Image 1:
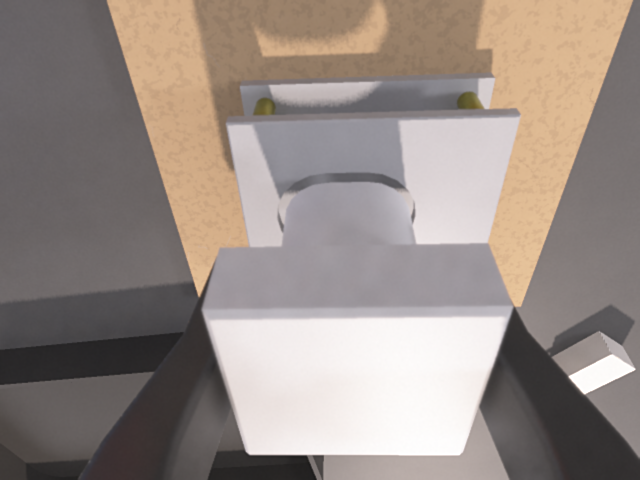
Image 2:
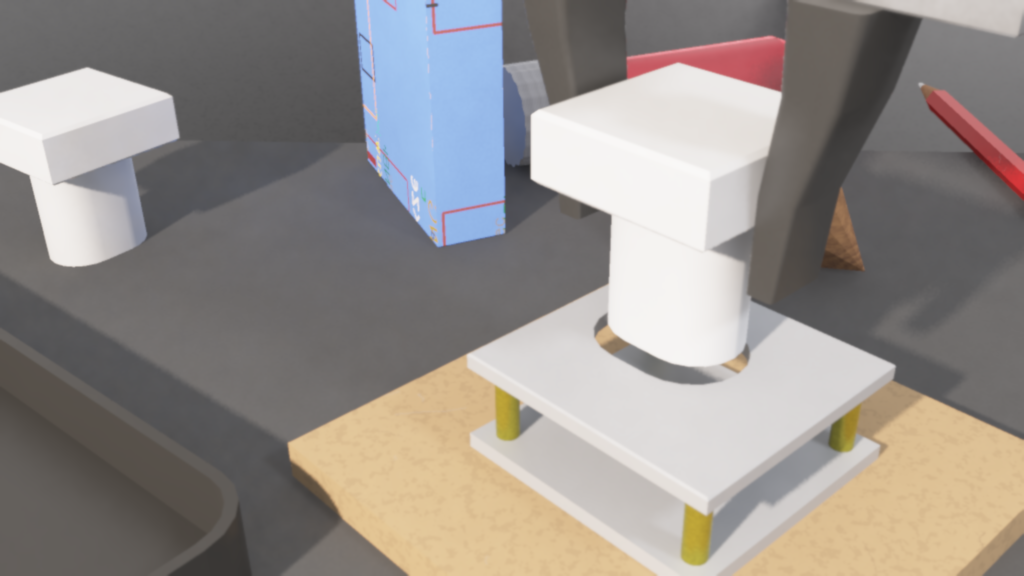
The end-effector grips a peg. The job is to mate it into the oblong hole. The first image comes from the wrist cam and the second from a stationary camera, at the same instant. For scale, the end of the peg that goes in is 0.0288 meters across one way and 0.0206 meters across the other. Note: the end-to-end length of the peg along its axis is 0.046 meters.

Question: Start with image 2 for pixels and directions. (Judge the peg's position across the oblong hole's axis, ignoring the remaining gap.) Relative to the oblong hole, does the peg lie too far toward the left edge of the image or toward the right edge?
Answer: It lies too far toward the right edge.
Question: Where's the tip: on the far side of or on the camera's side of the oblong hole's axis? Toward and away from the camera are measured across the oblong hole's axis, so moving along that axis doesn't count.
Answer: Far side
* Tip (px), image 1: (347, 219)
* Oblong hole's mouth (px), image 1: (345, 216)
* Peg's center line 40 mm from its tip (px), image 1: (353, 367)
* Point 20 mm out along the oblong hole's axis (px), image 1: (348, 276)
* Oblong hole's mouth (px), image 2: (670, 341)
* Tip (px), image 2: (675, 329)
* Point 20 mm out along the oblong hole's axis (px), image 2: (676, 252)
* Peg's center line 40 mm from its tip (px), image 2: (689, 140)
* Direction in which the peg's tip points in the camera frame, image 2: [0.01, 0.87, 0.49]
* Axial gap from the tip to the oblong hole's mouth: 2.4 mm
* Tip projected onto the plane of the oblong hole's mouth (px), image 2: (674, 339)
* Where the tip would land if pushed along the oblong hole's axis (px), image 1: (346, 213)
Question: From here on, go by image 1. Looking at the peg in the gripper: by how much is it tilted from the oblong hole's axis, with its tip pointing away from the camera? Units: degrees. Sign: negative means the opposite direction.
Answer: 0
